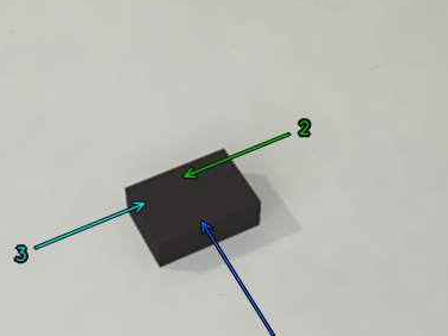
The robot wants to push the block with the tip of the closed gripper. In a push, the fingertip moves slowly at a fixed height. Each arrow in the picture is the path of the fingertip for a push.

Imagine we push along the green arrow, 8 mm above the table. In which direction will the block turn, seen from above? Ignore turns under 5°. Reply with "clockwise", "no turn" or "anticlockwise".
anticlockwise
